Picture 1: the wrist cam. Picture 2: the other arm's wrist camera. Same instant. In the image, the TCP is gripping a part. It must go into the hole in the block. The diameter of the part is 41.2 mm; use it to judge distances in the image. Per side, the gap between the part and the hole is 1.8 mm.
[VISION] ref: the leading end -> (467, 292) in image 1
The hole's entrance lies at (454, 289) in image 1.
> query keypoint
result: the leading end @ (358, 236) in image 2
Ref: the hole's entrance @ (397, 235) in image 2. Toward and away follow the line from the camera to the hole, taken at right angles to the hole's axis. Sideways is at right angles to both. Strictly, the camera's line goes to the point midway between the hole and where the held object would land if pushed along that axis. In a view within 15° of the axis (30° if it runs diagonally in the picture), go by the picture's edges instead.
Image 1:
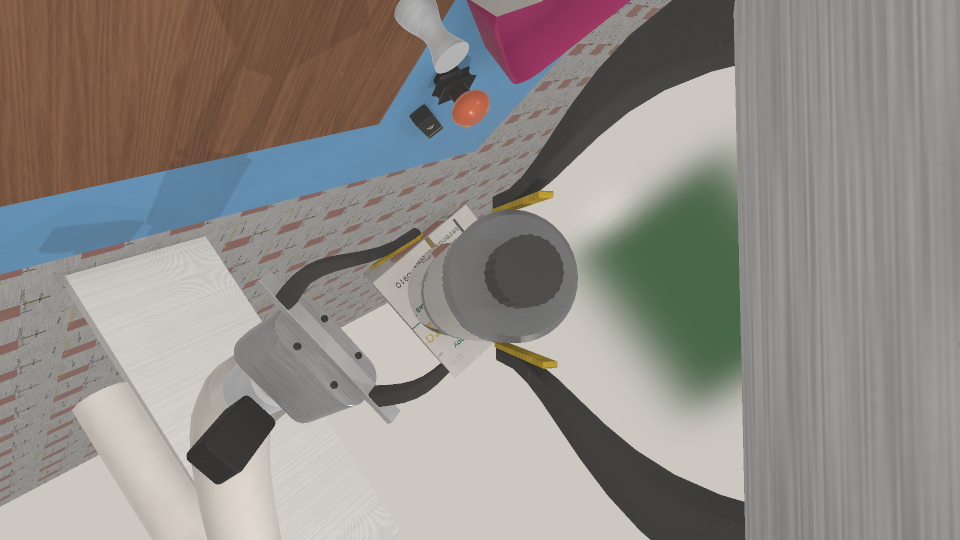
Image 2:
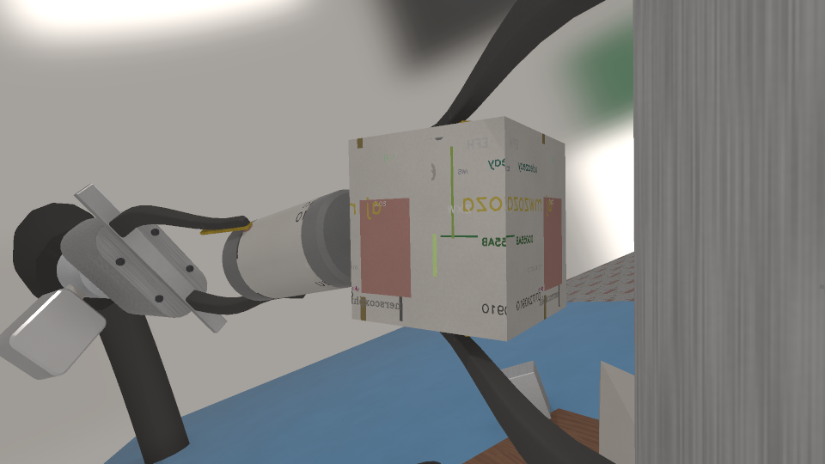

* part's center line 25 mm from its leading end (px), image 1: (480, 288)
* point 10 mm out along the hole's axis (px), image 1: (459, 291)
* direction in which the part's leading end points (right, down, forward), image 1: [-0.22, 0.11, 0.97]
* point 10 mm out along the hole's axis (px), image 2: (377, 235)
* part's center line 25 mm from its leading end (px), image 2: (319, 245)
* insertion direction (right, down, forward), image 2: [0.83, 0.00, -0.56]
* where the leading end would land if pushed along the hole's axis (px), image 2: (398, 236)
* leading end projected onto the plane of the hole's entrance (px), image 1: (455, 287)
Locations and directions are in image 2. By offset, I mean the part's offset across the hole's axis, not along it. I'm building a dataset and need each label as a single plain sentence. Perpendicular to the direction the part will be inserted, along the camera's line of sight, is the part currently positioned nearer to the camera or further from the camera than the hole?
It is positioned further from the camera.
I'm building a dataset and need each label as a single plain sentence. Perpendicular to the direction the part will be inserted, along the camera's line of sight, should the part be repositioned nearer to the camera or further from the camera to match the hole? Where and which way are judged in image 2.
It should be repositioned nearer to the camera.
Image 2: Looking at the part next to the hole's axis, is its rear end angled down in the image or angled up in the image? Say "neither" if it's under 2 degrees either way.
down
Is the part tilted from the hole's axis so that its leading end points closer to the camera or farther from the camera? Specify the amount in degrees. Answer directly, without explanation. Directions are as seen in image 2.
4.3 degrees closer
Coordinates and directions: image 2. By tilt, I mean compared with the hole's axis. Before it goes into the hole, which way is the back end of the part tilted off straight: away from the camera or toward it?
The back end is tilted 4.3° away from the camera.
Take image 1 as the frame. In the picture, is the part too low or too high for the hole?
It's too high in the picture.
